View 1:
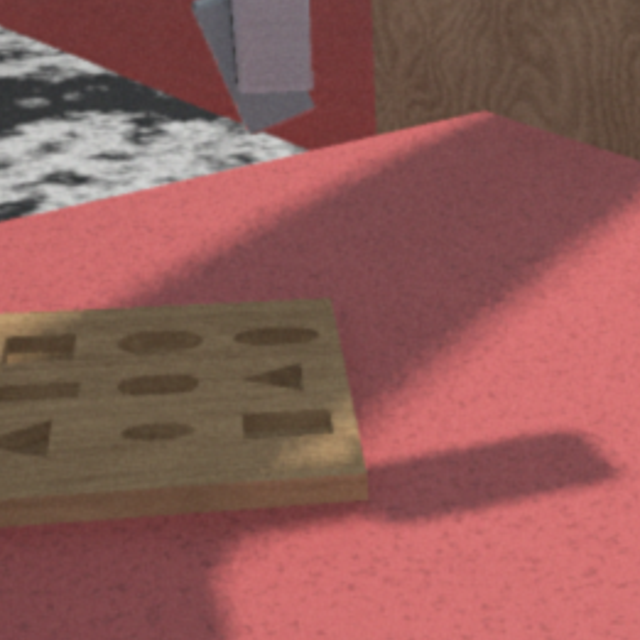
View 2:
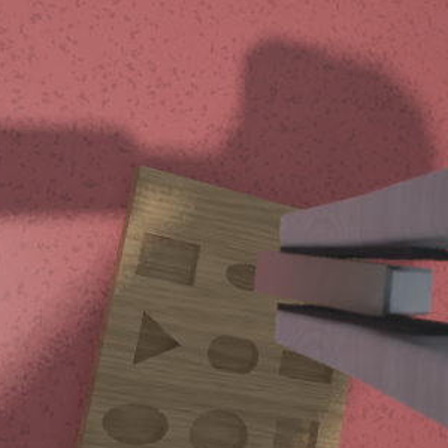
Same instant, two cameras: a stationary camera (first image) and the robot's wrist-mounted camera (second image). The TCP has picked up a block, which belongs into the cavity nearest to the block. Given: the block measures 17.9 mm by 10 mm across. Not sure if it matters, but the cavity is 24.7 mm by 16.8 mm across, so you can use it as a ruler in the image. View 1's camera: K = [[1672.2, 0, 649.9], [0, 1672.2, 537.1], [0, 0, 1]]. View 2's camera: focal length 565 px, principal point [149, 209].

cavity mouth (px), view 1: [287, 423]
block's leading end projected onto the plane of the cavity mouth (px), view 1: [300, 419]
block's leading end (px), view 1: [280, 120]
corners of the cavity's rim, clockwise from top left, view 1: [241, 413], [329, 408], [333, 433], [243, 439]
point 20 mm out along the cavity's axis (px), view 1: [283, 358]
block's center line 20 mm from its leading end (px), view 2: [348, 282]
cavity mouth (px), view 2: [168, 259]
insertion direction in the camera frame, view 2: [-0.32, 0.06, 0.94]

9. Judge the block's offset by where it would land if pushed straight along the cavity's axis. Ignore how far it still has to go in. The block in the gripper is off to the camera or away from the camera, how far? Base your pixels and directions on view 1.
Away from the camera, 2.2 mm.
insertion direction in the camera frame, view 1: [-0.04, 0.87, 0.50]

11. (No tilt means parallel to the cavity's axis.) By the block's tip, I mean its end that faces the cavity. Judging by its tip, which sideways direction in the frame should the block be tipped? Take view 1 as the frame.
Left

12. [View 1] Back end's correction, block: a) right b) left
a
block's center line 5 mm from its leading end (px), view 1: [272, 102]
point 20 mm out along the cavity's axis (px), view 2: [188, 260]
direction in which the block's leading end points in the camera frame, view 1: [0.29, 0.80, 0.53]
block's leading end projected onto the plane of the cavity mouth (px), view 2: [159, 262]
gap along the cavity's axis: 86.3 mm
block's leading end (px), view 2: [277, 271]

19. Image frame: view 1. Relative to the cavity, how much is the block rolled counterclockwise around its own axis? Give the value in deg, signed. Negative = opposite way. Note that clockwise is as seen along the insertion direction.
+8
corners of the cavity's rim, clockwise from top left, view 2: [144, 231], [200, 245], [193, 286], [135, 274]
